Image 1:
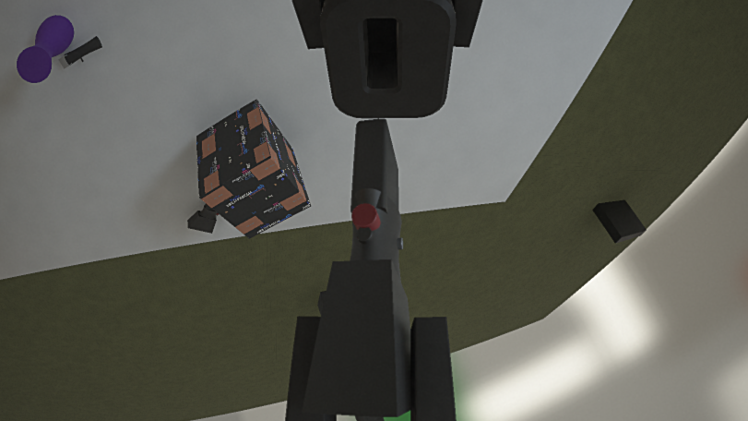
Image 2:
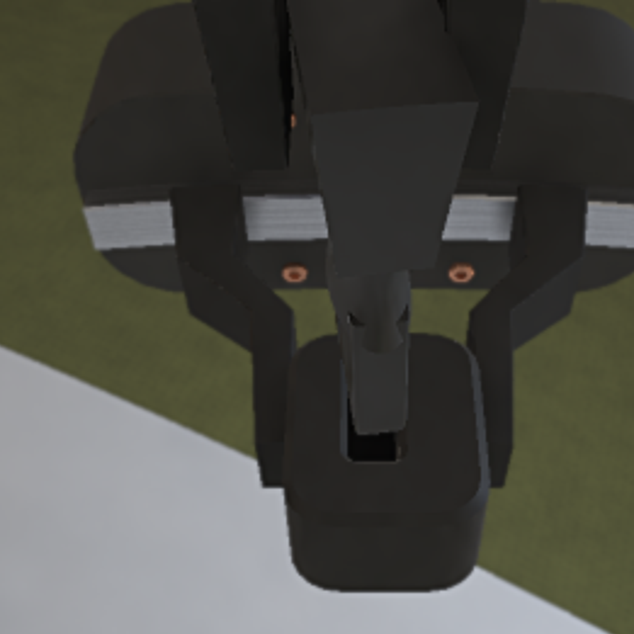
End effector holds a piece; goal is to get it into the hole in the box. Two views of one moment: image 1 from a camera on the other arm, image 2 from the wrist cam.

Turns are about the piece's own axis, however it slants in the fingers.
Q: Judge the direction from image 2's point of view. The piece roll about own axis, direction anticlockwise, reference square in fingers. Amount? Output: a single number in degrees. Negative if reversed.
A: 8
